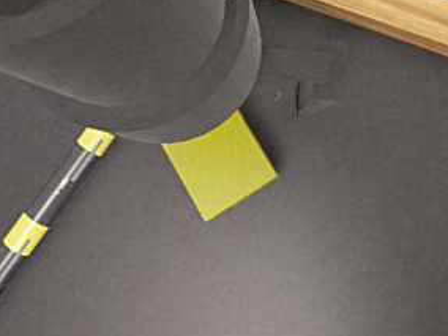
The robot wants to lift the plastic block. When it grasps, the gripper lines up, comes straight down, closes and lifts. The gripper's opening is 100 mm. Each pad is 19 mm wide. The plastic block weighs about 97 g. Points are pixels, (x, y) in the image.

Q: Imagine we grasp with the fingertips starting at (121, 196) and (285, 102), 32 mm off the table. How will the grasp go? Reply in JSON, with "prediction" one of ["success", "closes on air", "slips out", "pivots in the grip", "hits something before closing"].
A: {"prediction": "success"}
